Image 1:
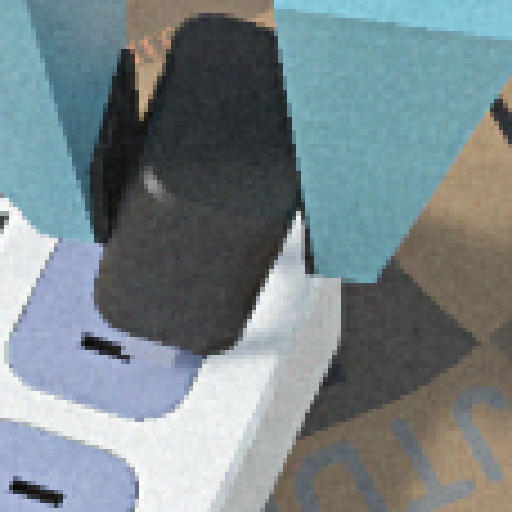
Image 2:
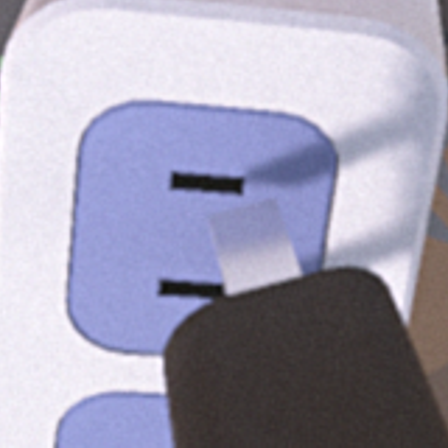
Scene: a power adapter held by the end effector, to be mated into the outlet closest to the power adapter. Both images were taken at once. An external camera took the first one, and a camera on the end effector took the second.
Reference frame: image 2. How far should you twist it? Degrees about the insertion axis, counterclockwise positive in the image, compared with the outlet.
-10
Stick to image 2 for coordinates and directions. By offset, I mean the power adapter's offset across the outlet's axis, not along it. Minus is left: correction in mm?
-5 mm
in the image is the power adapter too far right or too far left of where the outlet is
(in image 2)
too far right
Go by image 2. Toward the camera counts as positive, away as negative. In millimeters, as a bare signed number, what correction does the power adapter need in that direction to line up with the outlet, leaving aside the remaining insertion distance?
1
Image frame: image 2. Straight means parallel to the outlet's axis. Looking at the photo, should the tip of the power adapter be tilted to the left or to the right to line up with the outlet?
To the right.
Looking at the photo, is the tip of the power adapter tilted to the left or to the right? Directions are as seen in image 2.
To the left.
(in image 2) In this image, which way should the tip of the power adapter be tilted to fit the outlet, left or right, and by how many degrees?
Right, 15 degrees
